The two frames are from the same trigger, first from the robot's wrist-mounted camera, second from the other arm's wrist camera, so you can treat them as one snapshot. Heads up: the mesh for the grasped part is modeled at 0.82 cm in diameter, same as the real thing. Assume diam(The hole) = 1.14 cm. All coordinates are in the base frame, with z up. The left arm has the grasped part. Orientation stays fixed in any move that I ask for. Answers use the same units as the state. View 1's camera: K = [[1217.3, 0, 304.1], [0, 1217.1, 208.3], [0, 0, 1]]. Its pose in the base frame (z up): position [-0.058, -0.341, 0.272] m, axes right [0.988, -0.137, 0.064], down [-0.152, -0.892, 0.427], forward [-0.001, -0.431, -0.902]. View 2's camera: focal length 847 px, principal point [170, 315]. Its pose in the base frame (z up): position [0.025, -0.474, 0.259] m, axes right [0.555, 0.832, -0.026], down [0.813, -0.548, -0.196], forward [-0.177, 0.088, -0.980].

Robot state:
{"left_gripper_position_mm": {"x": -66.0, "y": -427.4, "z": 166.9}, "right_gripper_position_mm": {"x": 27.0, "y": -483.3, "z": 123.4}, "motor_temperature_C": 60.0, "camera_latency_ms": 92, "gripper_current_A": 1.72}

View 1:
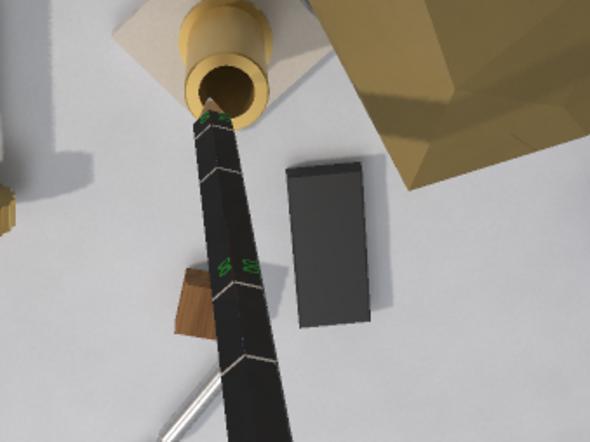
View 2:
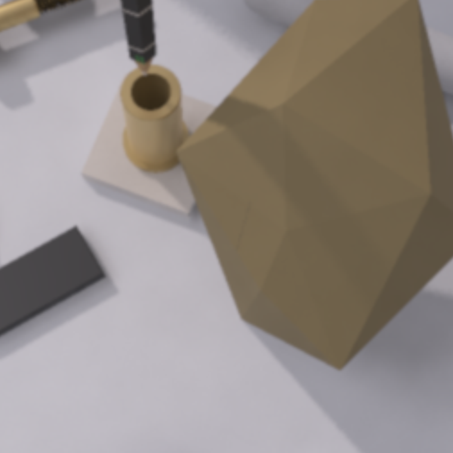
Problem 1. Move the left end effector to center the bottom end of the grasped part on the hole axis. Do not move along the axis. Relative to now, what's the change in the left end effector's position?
{"x": 3.4, "y": -0.6, "z": 0.0}
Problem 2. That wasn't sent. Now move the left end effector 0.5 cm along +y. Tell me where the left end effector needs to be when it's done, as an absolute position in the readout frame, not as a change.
{"x": -66.0, "y": -422.4, "z": 166.9}
